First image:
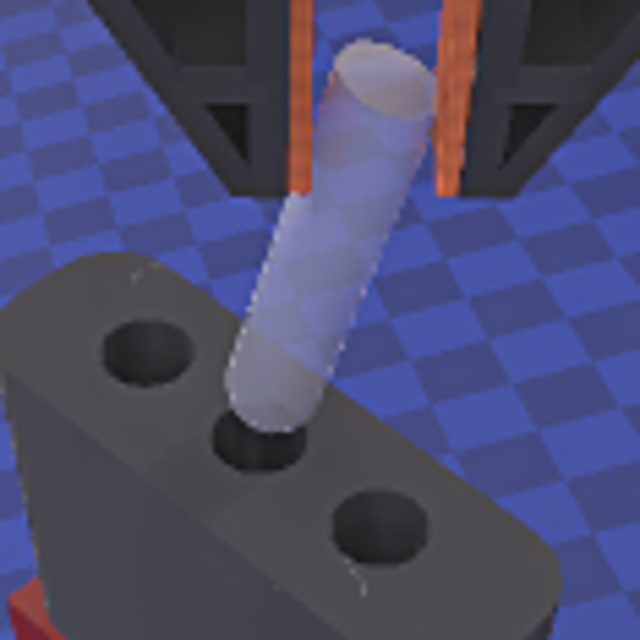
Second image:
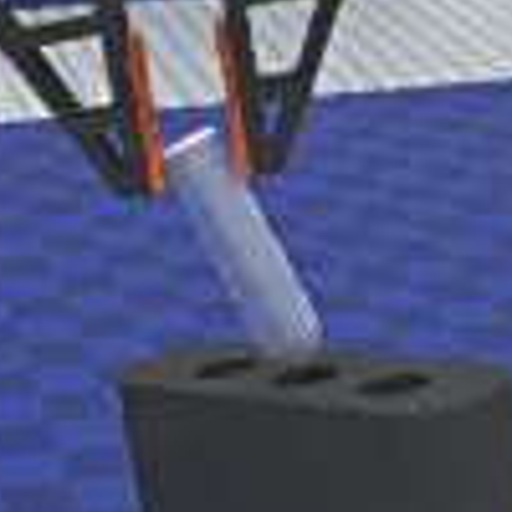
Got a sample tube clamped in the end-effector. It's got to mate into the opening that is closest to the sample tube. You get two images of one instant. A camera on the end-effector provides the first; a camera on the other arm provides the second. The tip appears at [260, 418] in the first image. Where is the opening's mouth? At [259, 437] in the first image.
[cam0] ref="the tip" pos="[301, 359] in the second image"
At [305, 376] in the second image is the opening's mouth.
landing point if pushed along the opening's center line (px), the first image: [261, 437]
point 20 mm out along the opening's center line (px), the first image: [256, 261]
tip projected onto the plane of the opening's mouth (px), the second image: [304, 376]
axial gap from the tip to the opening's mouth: 2 mm
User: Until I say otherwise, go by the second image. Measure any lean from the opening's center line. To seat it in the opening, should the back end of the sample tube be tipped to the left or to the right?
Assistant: right
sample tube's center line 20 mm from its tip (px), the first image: [328, 242]
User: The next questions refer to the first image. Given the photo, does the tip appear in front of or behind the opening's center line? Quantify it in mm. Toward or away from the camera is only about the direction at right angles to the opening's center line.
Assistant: 0 mm
